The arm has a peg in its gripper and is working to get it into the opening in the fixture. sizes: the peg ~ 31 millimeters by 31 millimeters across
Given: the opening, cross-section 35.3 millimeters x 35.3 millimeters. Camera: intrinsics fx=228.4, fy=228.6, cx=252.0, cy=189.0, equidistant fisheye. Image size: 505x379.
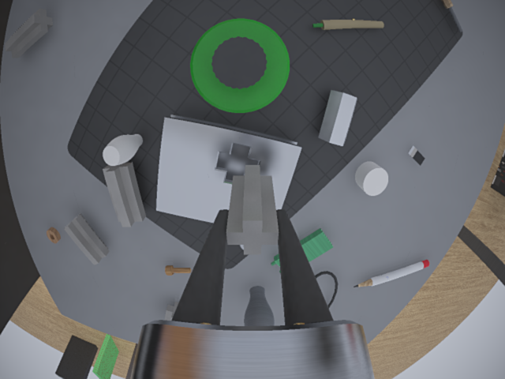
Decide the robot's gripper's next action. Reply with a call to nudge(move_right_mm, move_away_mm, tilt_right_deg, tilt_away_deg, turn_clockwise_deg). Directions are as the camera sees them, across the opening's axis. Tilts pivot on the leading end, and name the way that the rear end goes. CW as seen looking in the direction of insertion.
nudge(-12.6, -9.1, 2, -11, 14)
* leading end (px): [252, 181]
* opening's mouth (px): [237, 165]
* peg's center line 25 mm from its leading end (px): [252, 200]
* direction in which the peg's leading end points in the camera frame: [0.00, -0.59, 0.81]

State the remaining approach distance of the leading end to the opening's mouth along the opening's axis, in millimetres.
Hard to tell from this far: probably 7 to 27 mm. A closer look would settle it.
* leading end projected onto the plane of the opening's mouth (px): [251, 175]
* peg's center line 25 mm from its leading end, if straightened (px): [253, 195]
